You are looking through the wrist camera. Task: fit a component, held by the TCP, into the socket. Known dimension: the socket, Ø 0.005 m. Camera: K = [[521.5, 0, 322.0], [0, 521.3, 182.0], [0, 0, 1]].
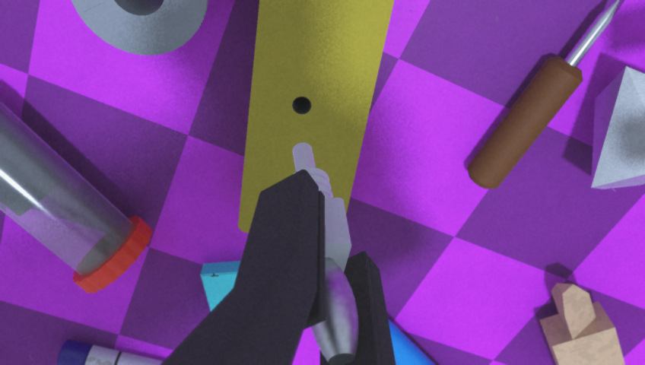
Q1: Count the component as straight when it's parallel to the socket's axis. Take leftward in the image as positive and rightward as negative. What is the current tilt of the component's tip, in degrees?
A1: 10°

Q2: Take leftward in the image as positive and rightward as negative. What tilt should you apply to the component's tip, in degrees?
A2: -10°

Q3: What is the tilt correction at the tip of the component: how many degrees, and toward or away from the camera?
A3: 14° away from the camera

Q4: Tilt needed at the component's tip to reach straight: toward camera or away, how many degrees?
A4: Away, 14°

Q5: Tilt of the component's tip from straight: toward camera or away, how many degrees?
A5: Toward, 14°

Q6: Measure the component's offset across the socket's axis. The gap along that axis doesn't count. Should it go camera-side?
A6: No.

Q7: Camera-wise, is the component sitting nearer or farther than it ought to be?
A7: nearer

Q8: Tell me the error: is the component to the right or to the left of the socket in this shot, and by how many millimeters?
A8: To the right, 1.0 millimeters
